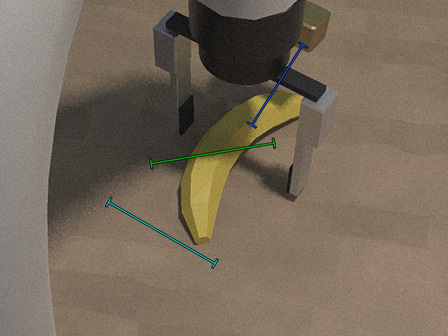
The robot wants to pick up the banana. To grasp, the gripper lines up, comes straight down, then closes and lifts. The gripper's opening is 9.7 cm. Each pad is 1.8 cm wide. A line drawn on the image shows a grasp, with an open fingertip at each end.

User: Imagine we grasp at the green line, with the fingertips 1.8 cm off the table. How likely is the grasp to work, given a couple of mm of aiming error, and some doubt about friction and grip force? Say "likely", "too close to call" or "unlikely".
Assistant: unlikely
